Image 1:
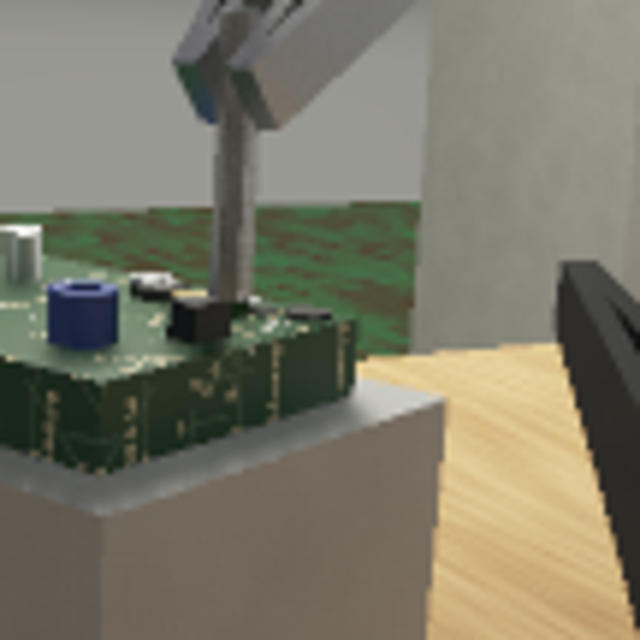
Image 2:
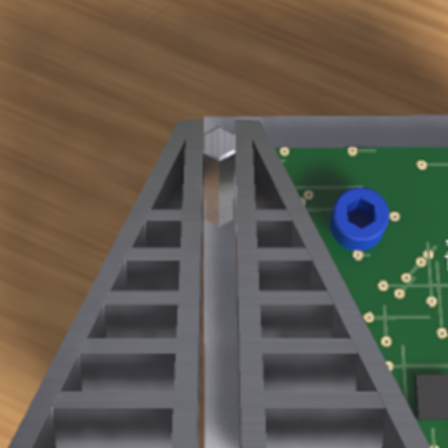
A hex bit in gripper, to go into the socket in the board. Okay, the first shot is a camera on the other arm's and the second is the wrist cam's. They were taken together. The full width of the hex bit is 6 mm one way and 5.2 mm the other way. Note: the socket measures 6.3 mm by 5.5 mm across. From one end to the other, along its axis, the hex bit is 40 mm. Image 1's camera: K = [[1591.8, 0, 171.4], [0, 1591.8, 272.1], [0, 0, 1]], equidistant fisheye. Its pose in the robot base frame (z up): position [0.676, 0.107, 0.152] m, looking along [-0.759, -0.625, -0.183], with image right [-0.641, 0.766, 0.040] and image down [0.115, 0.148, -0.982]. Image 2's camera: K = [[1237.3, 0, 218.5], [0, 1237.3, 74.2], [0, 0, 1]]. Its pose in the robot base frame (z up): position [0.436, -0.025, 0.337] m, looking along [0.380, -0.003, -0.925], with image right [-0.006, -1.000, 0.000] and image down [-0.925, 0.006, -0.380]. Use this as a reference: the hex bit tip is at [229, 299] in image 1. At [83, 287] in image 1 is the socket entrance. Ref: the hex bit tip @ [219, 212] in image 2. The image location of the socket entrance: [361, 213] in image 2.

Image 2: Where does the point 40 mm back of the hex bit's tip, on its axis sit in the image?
[219, 143]

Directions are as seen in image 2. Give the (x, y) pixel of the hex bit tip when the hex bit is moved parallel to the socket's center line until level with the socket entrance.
[219, 215]

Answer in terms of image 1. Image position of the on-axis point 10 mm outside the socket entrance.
[85, 221]

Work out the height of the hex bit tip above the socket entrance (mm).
2.5 mm

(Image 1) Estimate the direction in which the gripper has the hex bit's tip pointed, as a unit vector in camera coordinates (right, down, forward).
[-0.04, 0.98, 0.18]

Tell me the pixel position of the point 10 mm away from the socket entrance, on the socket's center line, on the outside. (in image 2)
[366, 198]

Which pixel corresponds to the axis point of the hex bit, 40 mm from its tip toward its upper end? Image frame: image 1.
[242, 12]

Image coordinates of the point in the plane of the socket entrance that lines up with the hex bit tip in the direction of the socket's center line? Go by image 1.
[228, 317]

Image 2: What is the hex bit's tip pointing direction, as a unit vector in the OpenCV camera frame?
[0.00, 0.38, 0.92]

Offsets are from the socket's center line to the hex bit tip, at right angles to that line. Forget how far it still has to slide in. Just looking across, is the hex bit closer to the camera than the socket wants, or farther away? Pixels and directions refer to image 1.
closer

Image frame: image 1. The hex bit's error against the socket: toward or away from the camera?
Toward
